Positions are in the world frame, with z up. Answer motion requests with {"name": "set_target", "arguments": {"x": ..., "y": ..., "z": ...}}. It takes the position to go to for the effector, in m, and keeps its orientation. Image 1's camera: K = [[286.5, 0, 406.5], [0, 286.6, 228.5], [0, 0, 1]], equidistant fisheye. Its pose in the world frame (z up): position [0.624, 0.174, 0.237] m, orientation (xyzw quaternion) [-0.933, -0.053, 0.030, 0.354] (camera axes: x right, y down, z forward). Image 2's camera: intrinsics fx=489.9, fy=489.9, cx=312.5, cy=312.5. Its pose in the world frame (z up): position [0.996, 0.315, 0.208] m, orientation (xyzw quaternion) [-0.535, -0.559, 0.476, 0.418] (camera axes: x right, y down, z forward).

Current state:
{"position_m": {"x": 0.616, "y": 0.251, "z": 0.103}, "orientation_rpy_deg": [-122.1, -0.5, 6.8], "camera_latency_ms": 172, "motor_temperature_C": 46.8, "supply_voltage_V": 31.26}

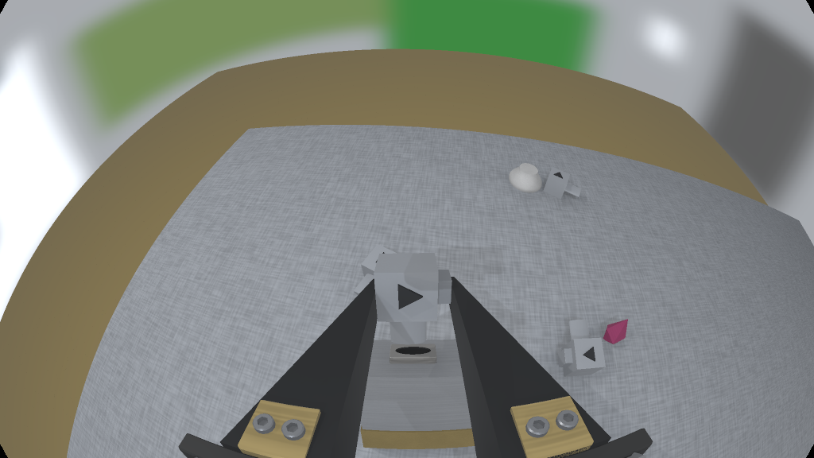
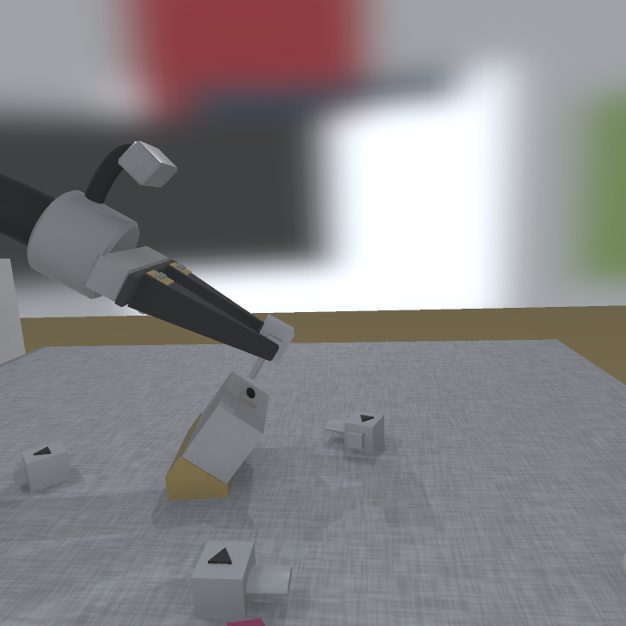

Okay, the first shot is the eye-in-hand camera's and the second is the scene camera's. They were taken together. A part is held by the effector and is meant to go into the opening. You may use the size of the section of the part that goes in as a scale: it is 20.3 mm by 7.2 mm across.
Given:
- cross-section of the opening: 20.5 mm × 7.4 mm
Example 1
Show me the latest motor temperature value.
46.8 C
